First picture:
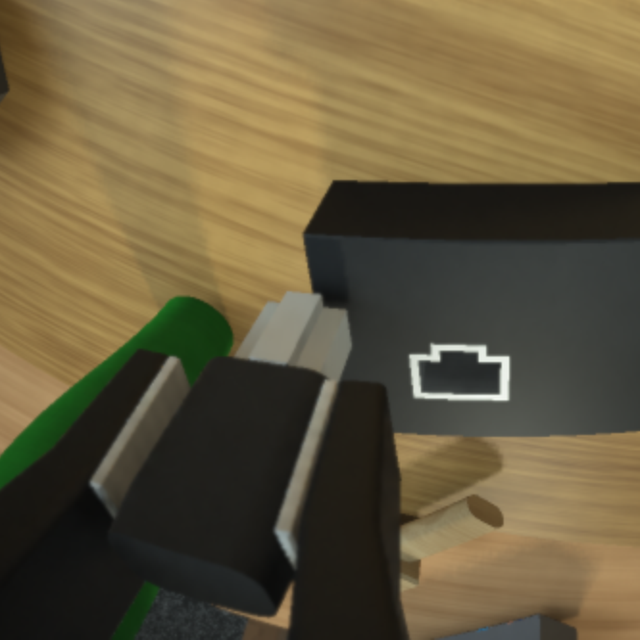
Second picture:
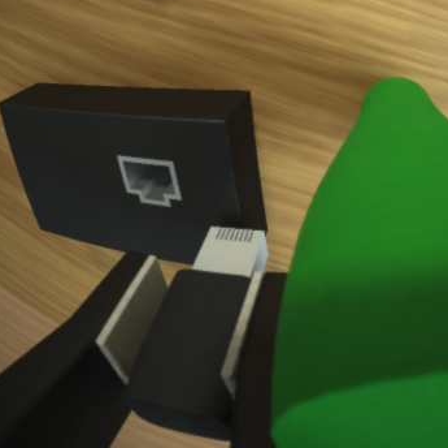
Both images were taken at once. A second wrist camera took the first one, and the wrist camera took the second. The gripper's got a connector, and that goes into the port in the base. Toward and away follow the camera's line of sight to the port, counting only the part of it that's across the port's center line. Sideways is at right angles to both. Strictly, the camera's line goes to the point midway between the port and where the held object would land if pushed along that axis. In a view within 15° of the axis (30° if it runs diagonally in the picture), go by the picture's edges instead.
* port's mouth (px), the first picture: (460, 378)
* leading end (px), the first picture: (310, 323)
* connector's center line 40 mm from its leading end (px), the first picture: (199, 557)
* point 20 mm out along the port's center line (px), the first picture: (451, 482)
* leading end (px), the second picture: (240, 239)
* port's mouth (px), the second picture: (148, 177)
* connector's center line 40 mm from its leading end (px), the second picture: (183, 406)
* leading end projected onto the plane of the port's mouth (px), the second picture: (243, 232)
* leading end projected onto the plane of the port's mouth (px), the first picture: (315, 311)
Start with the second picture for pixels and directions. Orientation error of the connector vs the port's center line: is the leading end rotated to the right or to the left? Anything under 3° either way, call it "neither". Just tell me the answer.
neither
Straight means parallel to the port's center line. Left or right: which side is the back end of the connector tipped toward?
Right
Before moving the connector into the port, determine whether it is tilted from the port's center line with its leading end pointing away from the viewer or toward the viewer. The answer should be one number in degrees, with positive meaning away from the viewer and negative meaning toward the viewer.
0
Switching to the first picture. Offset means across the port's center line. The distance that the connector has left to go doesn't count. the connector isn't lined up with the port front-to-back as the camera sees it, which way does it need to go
back, away from the camera
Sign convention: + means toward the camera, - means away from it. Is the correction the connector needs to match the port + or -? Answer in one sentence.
The correction is -.
